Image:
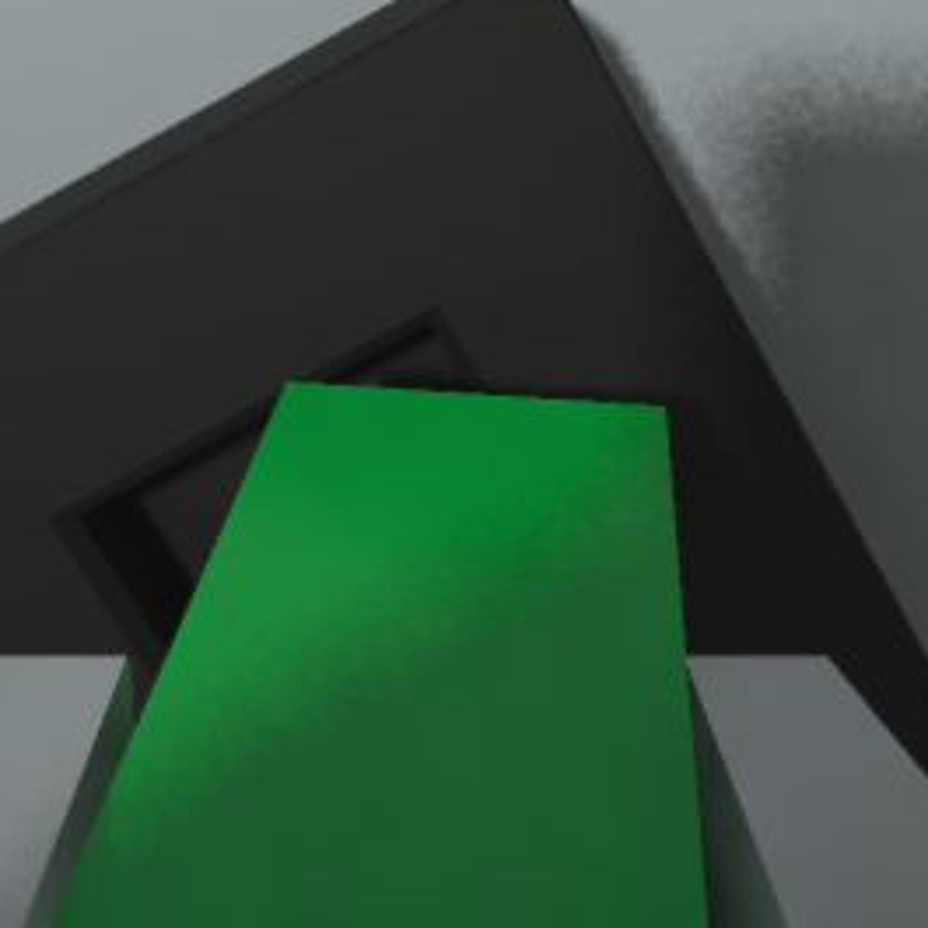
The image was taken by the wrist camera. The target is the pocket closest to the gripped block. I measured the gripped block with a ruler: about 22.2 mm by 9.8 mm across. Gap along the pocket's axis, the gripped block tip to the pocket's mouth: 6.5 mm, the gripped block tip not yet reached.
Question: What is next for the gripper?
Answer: Tilt the gripped block's back end 10 deg to the right and 7 deg toward the viewer, pivoting on its leading end. Twist it 29 deg anticlockwise, as seen from its back end. Move the gripped block 10.6 mm to the left and 6.2 mm away from the viewer. Then push it straight in.
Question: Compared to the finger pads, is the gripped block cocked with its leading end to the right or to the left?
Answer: right
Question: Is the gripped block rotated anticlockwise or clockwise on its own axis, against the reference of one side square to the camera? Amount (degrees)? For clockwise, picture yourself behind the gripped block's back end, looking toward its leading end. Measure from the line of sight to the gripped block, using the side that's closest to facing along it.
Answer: anticlockwise, 8 deg
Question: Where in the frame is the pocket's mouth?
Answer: [305, 516]
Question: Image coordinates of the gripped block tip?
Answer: [472, 462]
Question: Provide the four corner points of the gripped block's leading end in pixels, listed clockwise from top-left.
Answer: [297, 385], [655, 409], [648, 539], [301, 512]
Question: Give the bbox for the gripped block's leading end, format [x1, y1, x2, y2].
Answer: [297, 385, 655, 539]
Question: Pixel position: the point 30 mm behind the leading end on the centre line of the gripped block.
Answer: [404, 885]
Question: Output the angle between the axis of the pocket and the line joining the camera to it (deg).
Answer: 27 deg
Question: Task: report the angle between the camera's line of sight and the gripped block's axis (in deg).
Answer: 33 deg
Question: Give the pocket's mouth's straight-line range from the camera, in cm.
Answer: 9.5 cm
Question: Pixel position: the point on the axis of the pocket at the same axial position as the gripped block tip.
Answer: [300, 567]
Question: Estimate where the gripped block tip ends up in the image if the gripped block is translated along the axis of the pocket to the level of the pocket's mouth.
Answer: [464, 418]
